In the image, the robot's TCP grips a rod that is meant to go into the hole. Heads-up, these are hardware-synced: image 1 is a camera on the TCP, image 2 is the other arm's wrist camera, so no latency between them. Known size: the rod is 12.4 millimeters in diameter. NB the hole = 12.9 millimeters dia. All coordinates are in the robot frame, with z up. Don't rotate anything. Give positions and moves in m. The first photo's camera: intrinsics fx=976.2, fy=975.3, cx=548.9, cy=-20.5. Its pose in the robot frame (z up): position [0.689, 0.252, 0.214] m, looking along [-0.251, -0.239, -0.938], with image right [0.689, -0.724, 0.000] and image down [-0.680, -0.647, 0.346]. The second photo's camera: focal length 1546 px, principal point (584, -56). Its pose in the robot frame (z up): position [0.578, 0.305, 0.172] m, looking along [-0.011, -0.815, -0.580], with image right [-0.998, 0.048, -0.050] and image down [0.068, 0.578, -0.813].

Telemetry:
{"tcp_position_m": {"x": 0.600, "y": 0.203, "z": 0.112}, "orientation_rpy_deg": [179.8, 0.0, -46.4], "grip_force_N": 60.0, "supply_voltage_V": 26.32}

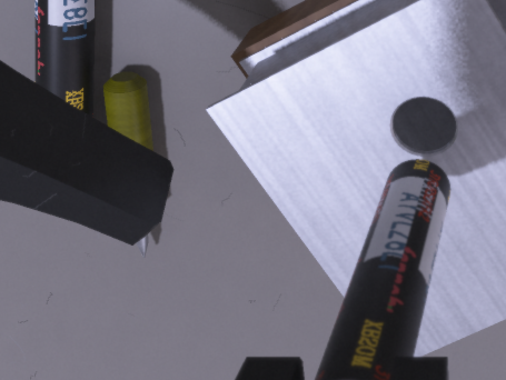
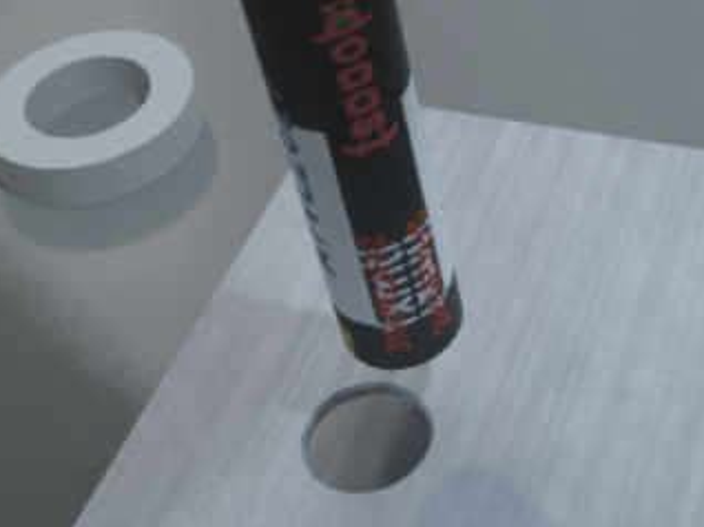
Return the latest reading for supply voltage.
26.32 V
